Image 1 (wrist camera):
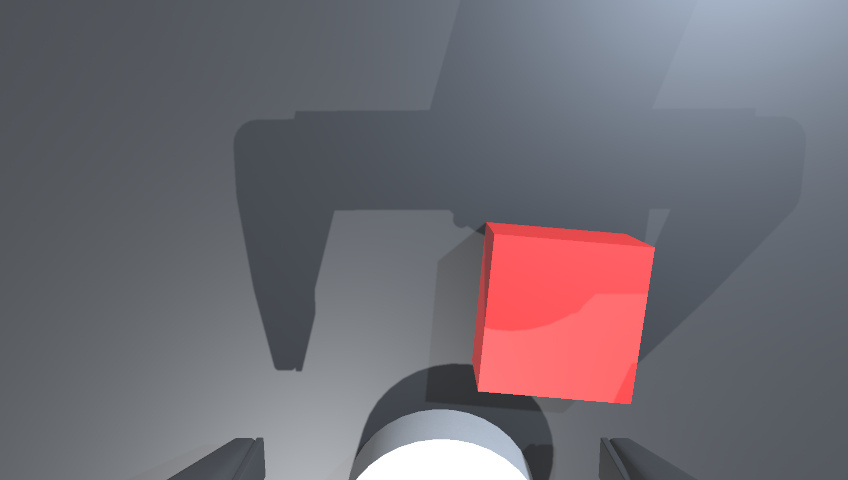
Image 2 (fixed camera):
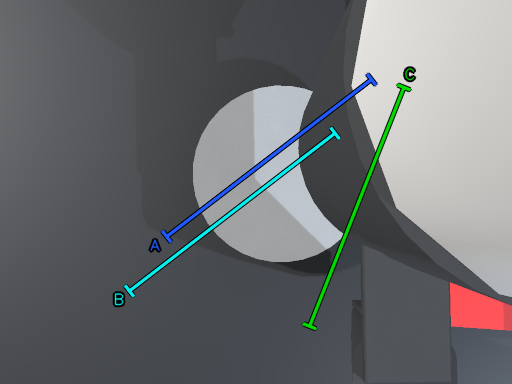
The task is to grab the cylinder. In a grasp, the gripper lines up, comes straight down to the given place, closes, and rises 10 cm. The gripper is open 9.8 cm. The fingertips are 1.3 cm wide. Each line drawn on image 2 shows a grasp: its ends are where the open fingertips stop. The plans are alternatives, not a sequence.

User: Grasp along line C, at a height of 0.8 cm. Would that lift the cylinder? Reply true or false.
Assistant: false

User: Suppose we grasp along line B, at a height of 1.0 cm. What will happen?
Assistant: A finger hits the cylinder on the way in.
